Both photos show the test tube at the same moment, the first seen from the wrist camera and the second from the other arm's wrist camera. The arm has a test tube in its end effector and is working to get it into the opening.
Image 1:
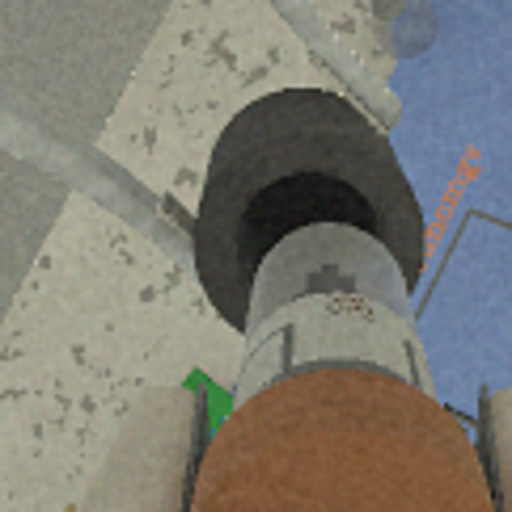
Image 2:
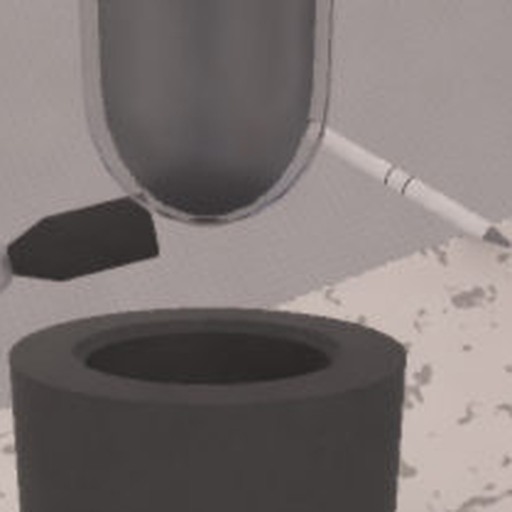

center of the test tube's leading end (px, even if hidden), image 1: [328, 279]
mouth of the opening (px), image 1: [309, 245]
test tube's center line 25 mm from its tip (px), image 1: [330, 331]
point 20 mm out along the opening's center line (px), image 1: [313, 283]
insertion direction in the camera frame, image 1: [-0.04, -0.31, 0.95]
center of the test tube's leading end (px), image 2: [207, 222]
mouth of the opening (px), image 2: [207, 348]
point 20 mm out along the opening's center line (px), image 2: [207, 112]
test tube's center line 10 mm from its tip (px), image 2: [207, 102]
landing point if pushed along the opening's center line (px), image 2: [207, 339]
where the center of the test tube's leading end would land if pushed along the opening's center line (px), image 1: [325, 260]
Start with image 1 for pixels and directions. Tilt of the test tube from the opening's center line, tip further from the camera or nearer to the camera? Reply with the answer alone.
further
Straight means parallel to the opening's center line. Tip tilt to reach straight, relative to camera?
1.8° toward the camera.
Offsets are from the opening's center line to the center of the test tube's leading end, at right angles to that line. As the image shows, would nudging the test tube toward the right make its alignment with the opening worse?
Yes
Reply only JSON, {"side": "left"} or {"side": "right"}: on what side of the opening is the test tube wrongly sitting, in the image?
{"side": "right"}
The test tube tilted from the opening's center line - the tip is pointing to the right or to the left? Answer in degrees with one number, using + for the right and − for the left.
1.4
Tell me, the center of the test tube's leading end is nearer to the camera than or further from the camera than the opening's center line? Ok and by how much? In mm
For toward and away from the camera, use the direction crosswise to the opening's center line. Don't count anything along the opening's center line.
further, 2.7 mm
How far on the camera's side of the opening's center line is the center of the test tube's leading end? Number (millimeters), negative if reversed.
-2.7
